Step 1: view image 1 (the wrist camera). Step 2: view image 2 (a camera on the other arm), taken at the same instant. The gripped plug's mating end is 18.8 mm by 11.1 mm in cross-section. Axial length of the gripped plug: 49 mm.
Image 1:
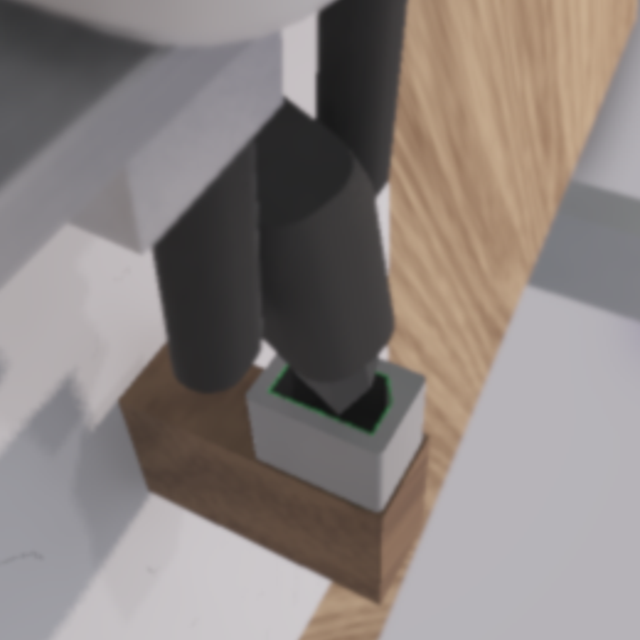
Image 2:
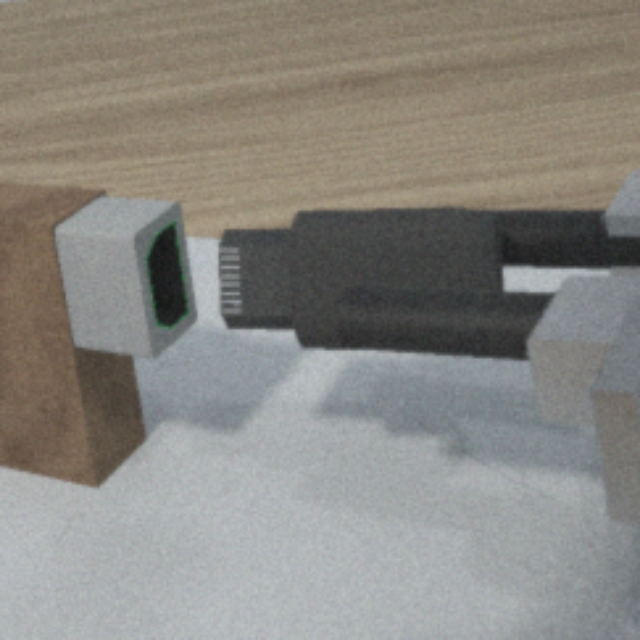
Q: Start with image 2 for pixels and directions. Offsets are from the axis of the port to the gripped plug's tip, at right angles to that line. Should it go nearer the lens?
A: Yes
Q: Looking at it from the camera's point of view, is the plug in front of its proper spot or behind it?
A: behind
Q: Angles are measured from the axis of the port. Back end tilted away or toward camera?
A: away
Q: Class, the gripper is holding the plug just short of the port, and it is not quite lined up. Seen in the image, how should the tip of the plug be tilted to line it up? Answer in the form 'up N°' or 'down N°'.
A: up 6°
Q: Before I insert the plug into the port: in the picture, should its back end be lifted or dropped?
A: Dropped
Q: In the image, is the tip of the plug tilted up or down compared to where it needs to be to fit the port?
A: down
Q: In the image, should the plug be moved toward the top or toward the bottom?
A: Bottom
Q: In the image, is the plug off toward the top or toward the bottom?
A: Top
